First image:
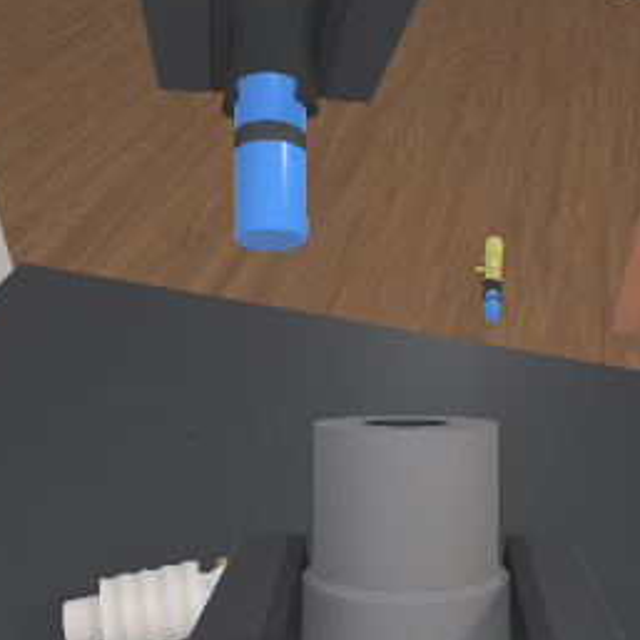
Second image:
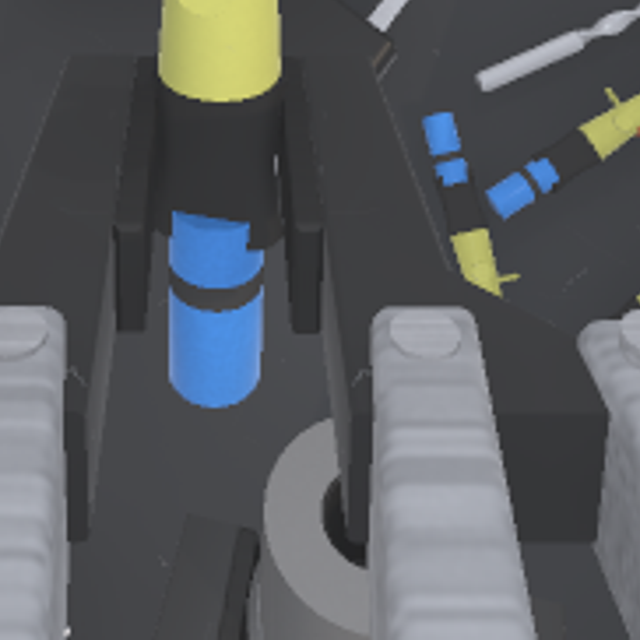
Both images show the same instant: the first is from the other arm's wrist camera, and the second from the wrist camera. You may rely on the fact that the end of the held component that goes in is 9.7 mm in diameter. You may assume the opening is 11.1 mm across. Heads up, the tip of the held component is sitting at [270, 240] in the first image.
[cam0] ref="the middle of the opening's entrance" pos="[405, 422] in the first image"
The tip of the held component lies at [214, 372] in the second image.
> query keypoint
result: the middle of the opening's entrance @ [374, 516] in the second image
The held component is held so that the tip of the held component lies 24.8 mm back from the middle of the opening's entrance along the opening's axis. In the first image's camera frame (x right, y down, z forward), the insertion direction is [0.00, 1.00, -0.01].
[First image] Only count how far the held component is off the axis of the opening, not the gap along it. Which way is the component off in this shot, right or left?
It's off to the left.

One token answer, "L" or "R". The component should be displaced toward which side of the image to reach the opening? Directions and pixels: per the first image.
R

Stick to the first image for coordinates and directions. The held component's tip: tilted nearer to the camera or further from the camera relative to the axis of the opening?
Nearer

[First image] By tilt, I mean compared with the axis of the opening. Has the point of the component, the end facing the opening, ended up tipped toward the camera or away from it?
Toward the camera

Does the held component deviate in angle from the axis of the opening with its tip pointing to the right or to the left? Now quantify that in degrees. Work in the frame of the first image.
1 degree right

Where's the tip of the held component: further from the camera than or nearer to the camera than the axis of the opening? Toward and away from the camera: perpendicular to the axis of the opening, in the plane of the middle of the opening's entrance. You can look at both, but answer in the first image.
Nearer

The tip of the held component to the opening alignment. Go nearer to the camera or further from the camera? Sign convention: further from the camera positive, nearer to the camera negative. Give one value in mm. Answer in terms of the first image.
2.5
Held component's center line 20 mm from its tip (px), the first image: [270, 101]
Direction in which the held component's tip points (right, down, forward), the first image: [0.03, 0.98, -0.18]
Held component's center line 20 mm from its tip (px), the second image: [216, 212]
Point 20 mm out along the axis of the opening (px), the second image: [387, 405]
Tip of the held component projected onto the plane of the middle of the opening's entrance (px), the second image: [213, 512]
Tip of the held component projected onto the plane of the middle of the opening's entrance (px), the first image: [270, 425]
